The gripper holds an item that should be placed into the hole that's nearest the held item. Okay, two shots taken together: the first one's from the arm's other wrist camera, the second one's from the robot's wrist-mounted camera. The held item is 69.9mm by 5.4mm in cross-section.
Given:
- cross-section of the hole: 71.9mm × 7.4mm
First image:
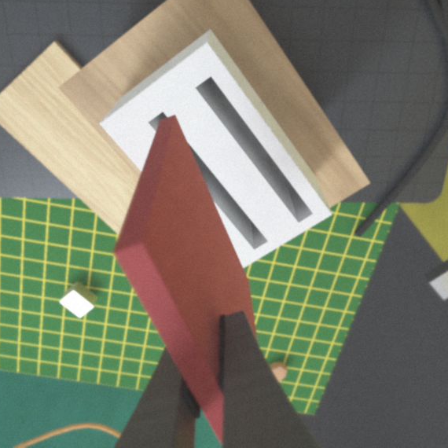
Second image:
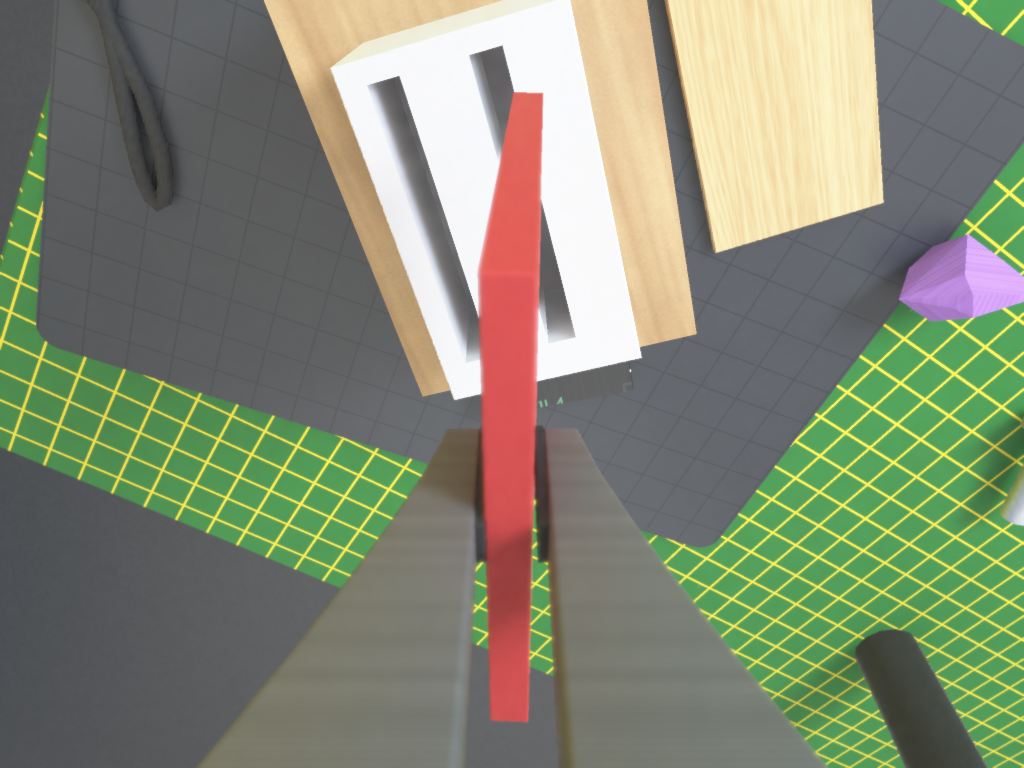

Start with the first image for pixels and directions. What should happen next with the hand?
Twist the item 15° counterclockwise, as seen from its tail end. Shift the item 1.0 mm right and 3.8 mm away from the camera. Then guide it straight in.
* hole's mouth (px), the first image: [211, 185]
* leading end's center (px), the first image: [207, 206]
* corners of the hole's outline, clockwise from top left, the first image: [147, 122], [162, 111], [268, 241], [254, 249]
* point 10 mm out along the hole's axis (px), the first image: [211, 196]
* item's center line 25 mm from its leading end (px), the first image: [208, 243]
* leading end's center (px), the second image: [526, 269]
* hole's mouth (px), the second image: [528, 211]
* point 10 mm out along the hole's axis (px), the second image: [528, 226]
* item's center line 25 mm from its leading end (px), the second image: [522, 326]
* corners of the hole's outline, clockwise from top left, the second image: [468, 55], [502, 45], [576, 337], [548, 343]
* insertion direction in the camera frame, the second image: [0.00, -0.54, 0.84]
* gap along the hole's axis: 25.2 mm
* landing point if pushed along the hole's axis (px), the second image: [524, 226]
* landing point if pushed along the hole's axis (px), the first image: [209, 176]
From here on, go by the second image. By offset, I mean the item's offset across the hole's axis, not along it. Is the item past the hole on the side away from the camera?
Yes
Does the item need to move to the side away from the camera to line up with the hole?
No
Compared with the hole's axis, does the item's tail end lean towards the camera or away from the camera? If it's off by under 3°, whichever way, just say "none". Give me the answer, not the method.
none
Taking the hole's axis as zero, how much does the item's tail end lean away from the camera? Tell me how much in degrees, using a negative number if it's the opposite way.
1
